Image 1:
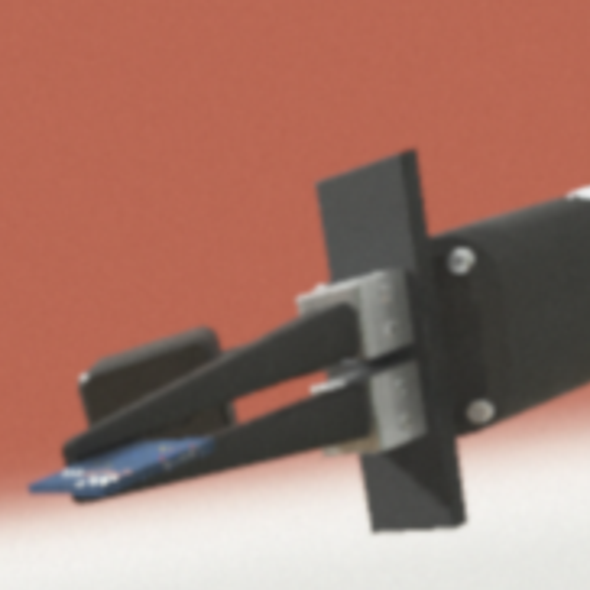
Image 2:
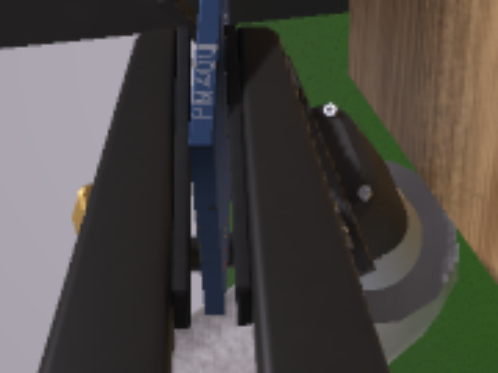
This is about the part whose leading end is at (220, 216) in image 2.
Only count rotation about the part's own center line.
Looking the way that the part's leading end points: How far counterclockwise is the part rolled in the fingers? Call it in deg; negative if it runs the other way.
-4
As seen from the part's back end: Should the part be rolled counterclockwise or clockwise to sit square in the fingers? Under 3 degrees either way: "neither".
Counterclockwise
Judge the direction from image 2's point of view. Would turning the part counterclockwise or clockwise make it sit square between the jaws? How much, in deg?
4 degrees counterclockwise
